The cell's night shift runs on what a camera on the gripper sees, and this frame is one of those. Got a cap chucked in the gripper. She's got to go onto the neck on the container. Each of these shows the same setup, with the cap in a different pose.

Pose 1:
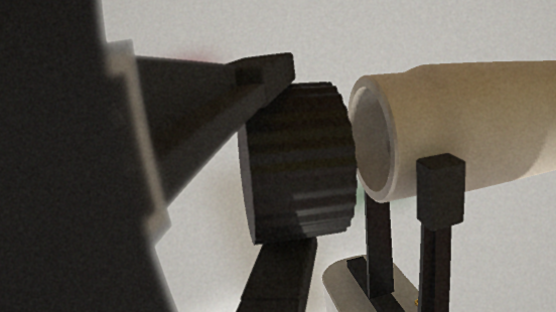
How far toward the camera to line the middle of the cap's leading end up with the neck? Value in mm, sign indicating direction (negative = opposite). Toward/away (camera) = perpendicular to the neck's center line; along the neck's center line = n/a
-5.4
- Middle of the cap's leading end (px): (331, 157)
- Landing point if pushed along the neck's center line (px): (375, 150)
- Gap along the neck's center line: 16.1 mm

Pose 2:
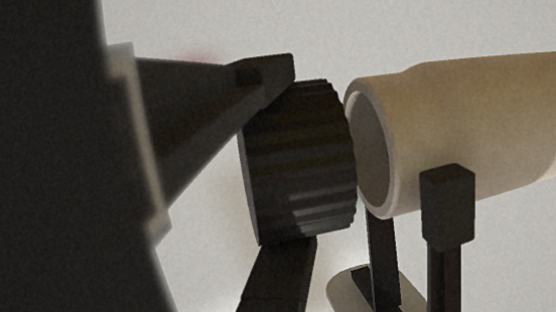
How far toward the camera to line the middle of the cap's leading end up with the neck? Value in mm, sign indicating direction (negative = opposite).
+7.9
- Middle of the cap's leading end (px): (330, 154)
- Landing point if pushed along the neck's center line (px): (356, 149)
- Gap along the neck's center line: 9.3 mm

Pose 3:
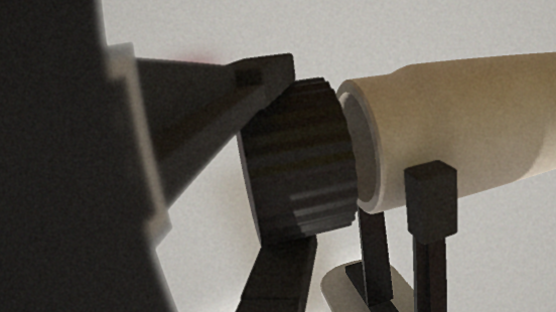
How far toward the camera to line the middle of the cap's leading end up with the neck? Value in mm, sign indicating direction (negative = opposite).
0.0
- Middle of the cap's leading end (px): (330, 152)
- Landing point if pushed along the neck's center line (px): (354, 147)
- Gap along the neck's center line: 8.4 mm

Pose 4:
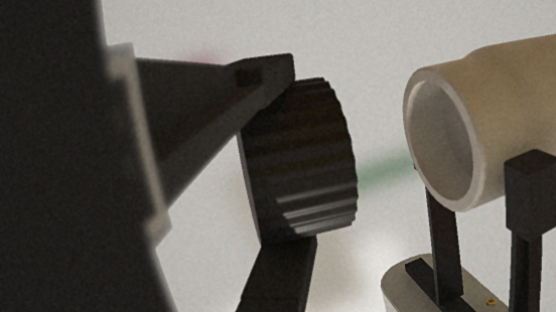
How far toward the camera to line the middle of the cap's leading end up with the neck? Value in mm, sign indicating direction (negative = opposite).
+20.9
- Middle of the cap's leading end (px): (330, 152)
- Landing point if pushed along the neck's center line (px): (405, 130)
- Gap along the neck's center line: 28.2 mm

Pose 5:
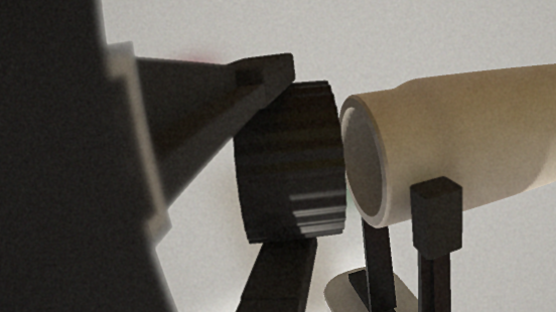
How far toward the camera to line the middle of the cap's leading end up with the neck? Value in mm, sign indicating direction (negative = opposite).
-2.2
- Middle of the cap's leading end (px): (331, 157)
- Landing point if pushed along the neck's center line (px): (359, 151)
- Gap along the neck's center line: 10.0 mm

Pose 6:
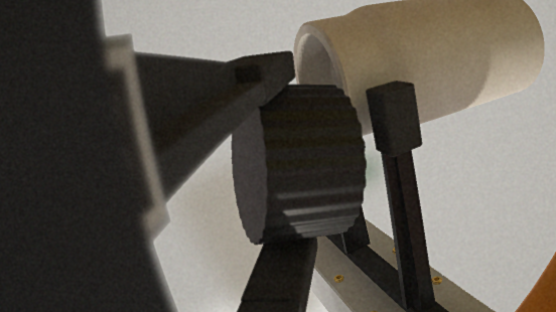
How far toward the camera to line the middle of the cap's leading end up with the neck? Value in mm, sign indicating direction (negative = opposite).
-9.3
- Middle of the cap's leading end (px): (330, 159)
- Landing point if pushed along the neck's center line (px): (347, 153)
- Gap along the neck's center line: 6.7 mm

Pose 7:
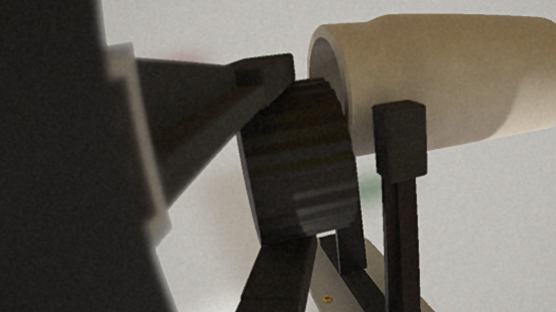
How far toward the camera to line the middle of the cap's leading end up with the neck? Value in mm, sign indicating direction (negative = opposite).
-2.3
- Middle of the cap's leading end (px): (330, 152)
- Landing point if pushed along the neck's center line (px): (335, 151)
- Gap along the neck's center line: 1.6 mm
